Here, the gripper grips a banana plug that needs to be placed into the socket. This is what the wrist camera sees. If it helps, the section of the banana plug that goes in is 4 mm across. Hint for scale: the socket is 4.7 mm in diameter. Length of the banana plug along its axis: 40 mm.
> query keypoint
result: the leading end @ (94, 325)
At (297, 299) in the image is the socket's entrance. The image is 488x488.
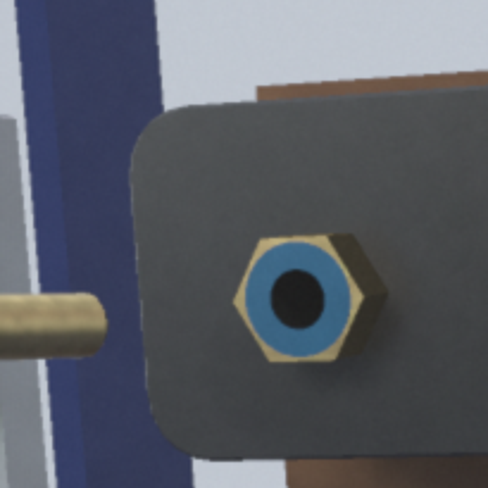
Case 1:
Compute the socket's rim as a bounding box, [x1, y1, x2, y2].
[270, 269, 325, 329]
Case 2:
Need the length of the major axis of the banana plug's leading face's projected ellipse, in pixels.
44
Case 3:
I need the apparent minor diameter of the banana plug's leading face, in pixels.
28
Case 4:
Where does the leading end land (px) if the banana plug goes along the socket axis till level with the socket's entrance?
(323, 291)
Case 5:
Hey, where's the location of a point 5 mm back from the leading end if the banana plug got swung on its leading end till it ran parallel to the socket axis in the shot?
(44, 332)
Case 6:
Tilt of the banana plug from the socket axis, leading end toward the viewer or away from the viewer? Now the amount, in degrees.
20° toward
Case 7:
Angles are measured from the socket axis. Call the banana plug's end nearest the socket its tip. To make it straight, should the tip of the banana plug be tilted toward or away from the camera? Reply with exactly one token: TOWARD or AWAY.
AWAY
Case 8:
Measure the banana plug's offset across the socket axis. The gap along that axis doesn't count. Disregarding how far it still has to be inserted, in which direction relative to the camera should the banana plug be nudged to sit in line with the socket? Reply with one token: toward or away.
away
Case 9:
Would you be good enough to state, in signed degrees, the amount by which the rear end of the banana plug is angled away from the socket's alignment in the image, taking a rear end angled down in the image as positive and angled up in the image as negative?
-6°
